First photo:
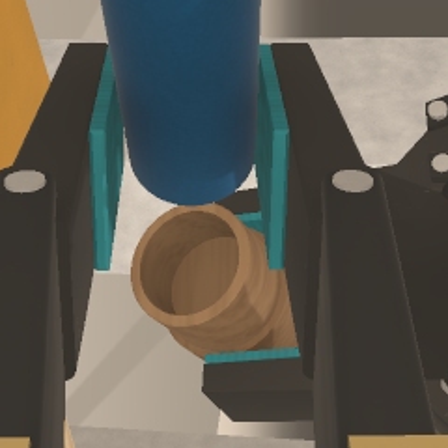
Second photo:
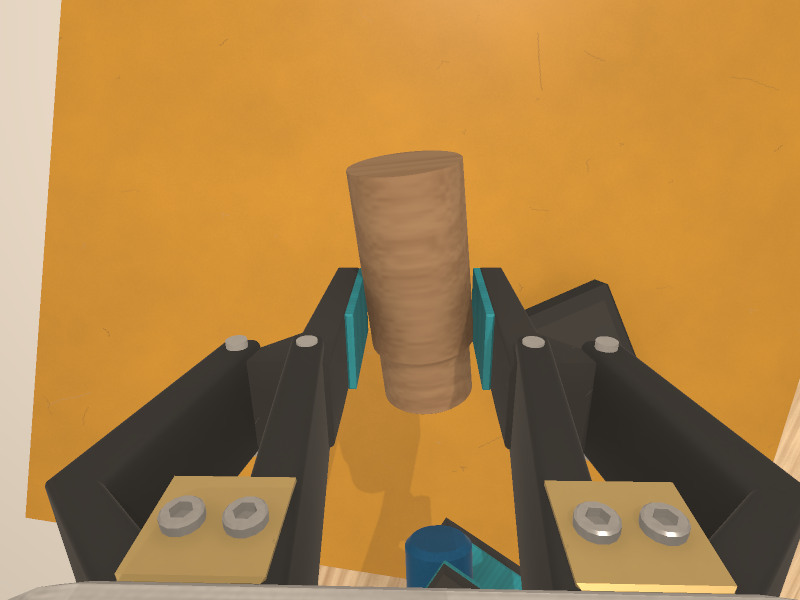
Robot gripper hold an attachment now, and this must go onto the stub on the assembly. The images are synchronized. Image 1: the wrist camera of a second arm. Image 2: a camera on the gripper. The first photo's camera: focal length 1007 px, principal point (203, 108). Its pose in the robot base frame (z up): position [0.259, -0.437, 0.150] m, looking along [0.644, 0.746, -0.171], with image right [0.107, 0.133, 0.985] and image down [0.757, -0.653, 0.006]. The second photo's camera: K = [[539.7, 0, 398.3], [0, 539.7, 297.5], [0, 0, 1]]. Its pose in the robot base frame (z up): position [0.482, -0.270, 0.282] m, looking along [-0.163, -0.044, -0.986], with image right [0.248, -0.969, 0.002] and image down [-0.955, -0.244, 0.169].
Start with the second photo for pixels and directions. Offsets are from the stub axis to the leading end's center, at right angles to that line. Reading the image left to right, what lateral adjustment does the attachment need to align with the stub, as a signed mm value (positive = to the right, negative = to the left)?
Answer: +1 mm
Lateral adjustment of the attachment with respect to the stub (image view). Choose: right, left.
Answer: Right
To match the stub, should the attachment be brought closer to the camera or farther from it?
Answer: Closer
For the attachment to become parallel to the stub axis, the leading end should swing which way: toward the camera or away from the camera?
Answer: Toward
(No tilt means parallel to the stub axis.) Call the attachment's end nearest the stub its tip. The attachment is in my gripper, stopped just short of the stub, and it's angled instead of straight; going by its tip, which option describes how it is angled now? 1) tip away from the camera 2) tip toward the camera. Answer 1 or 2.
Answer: 1
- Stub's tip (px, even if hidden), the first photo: (192, 154)
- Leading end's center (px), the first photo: (188, 262)
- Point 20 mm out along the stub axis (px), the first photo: (196, 206)
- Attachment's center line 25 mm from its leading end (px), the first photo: (232, 297)
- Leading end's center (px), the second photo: (428, 387)
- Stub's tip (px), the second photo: (438, 538)
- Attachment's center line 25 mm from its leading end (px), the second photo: (421, 321)
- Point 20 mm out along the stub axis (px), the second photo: (436, 479)
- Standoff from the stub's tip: 50 mm
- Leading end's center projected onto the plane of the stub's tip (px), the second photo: (433, 534)
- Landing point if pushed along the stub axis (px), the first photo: (177, 147)
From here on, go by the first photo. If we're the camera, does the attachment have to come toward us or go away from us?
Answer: toward us
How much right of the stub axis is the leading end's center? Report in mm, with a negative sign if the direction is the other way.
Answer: -3
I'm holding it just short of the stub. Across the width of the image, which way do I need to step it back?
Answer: To the right.
